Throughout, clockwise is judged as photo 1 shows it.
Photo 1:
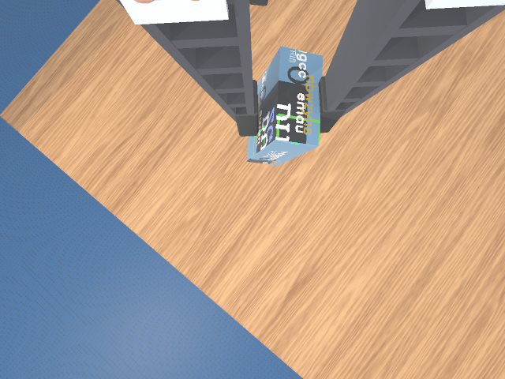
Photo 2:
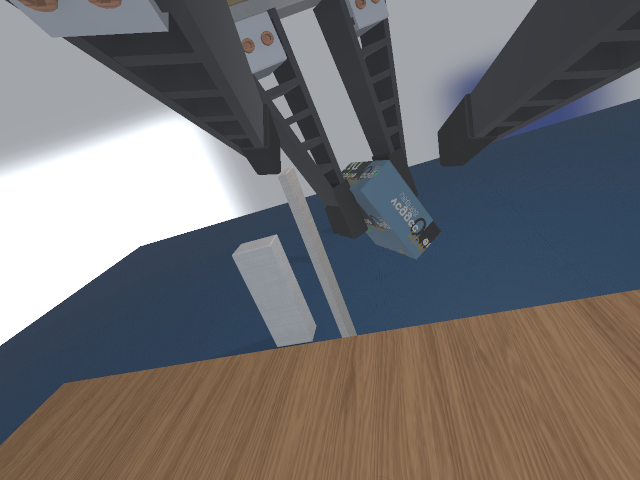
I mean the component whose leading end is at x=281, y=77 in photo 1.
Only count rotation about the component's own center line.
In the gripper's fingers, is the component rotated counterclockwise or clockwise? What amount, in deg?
Clockwise, 16°
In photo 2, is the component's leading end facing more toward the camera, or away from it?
Toward
